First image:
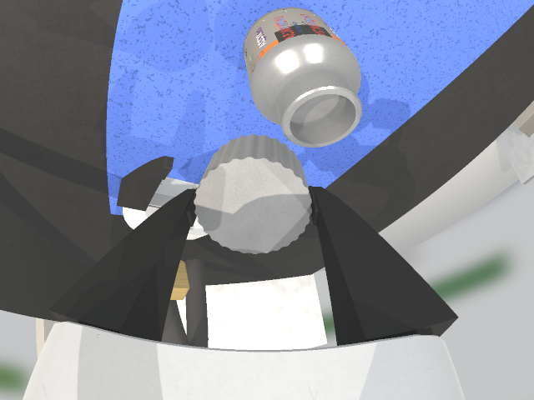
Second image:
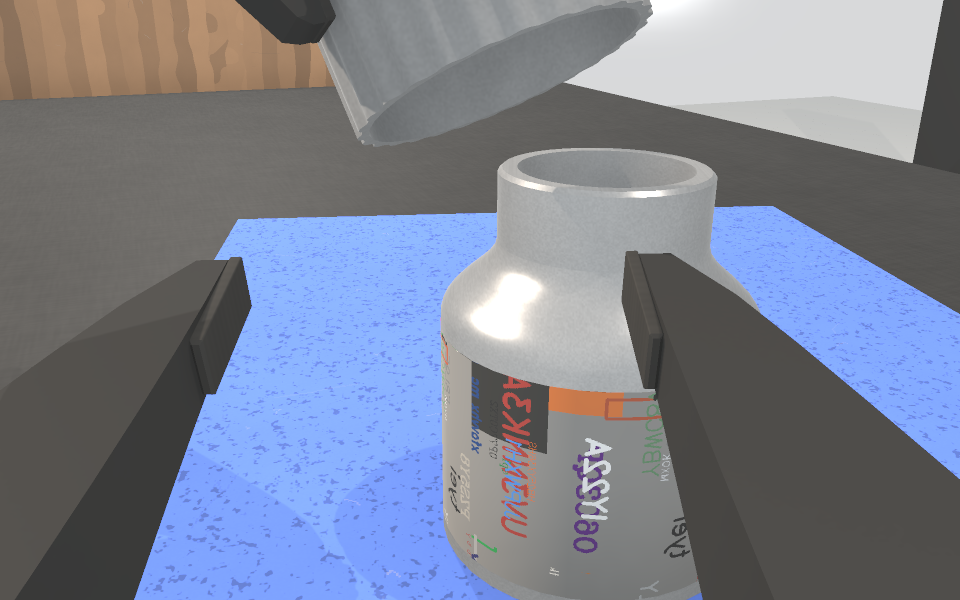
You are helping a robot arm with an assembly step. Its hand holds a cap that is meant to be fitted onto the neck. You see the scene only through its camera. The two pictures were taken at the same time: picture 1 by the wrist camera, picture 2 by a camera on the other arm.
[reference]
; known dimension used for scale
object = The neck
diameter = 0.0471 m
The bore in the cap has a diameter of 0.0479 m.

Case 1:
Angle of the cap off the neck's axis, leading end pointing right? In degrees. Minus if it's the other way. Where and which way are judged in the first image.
0.9

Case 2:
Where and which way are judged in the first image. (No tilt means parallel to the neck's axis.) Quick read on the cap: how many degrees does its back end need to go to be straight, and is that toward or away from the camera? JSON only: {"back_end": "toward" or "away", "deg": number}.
{"back_end": "away", "deg": 29.8}

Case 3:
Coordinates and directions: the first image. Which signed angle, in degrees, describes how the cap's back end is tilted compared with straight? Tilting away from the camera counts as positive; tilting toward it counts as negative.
-29.8°

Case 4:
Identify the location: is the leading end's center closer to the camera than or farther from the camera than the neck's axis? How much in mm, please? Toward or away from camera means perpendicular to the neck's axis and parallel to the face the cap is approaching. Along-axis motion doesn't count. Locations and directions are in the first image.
Farther, 7 mm

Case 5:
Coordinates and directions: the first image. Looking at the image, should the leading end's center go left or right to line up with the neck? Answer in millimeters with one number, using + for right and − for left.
44

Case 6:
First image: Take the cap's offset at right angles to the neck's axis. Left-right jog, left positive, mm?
-44 mm
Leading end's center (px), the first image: [255, 180]
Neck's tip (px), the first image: [323, 121]
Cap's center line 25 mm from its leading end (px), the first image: [252, 207]
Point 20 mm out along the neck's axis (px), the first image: [335, 148]
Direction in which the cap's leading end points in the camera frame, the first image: [0.00, -0.55, 0.84]
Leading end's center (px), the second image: [504, 81]
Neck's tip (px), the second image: [606, 167]
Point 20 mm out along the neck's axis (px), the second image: [611, 72]
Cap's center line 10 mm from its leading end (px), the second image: [480, 24]
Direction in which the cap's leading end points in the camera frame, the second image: [0.39, 0.92, 0.02]
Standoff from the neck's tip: 22 mm
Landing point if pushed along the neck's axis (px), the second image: [502, 212]
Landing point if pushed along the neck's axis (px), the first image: [250, 149]
